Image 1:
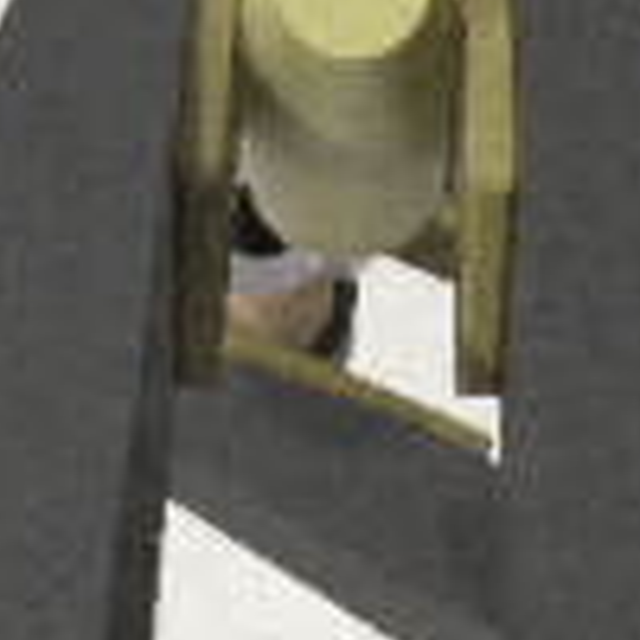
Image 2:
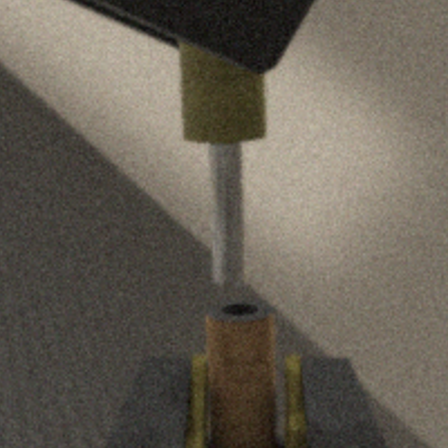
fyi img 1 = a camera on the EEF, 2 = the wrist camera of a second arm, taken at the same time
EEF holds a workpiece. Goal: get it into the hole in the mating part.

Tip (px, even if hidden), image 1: x=342, y=244
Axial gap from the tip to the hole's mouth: 5.1 mm
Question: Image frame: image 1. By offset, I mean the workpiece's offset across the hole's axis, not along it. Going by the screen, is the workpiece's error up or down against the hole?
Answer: The error is down on the screen.
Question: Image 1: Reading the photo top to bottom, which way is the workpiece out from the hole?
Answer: Toward the bottom
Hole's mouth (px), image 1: x=260, y=218
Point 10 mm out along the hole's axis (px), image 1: x=257, y=174
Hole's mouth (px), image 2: x=239, y=310
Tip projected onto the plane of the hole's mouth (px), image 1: x=341, y=265
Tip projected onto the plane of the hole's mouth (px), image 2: x=231, y=324
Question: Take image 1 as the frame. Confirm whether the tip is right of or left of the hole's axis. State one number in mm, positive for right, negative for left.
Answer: +4.7
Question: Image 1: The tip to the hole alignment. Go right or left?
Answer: Left
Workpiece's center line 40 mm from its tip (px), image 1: x=350, y=31
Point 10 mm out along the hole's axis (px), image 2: x=236, y=233
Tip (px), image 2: x=230, y=283
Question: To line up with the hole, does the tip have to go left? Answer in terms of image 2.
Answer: No
